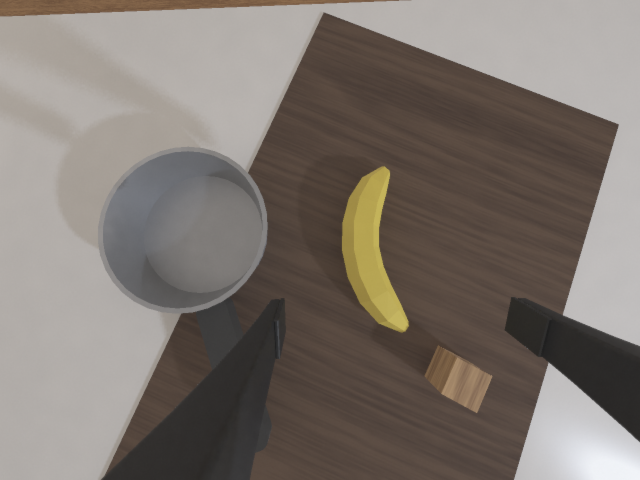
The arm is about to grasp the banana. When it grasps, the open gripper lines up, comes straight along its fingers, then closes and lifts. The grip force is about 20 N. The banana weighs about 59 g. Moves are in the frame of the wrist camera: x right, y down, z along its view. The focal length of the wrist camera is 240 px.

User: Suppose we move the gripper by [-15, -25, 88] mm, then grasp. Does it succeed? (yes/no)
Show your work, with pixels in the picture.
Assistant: Open fingertips: [282, 248] and [401, 247]
Their height above the table: 13 mm
Way in: clear.
The fingers overlap it by 17 mm from their tips.
Width at the pads: 28 mm
Once gripped, the pads press on it head-on.
Weight: about 59 g
Center of mass: [369, 247]
The pads can hold that.
Answer: yes
